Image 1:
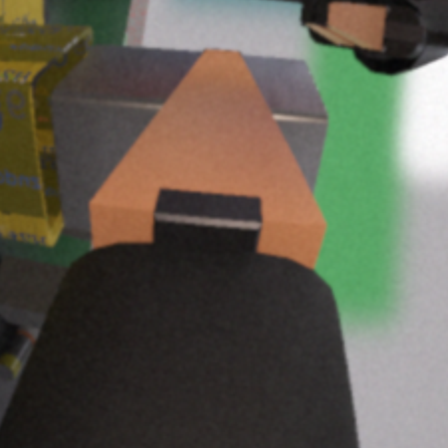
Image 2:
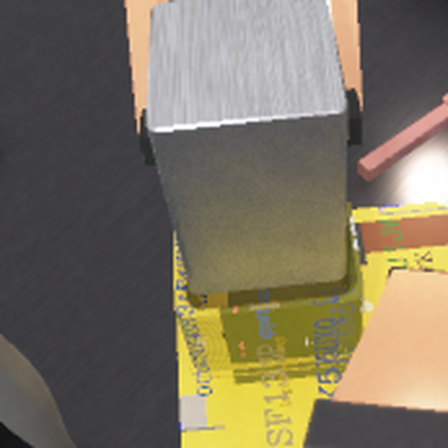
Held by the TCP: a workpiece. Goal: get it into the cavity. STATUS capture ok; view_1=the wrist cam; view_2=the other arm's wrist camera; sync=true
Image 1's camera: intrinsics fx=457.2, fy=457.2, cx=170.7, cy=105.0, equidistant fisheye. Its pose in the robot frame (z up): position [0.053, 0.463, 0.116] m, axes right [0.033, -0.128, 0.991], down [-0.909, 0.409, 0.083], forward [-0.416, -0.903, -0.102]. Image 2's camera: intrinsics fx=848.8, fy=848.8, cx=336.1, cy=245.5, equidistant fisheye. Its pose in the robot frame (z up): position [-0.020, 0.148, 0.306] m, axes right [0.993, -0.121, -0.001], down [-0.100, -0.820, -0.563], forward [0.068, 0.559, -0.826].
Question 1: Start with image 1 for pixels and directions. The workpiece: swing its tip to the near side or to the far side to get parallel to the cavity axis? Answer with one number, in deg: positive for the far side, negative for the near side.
0

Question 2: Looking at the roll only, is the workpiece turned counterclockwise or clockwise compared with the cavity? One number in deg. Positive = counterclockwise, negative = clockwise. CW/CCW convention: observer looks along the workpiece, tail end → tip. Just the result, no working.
0

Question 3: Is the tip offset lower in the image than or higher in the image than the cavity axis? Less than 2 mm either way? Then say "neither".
neither

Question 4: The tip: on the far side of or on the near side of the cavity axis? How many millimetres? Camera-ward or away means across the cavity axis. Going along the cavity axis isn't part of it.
0 mm
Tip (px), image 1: [79, 130]
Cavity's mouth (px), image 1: [70, 129]
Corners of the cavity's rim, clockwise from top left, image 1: [34, 88], [89, 35], [94, 156], [52, 236]
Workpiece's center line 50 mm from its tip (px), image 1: [216, 143]
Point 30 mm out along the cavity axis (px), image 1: [150, 137]
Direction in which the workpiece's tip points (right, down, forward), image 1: [-0.99, -0.08, 0.10]
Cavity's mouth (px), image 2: [263, 230]
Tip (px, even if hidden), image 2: [262, 224]
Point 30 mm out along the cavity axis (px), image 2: [256, 177]
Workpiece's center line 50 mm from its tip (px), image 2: [251, 128]
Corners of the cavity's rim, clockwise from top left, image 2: [183, 177], [333, 162], [353, 290], [185, 307]
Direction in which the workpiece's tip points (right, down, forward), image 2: [0.00, 0.56, 0.83]
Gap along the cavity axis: 4 mm
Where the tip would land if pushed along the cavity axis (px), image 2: [263, 230]
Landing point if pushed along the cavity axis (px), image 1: [70, 129]

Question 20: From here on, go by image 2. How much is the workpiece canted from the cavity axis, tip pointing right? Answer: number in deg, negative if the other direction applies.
0
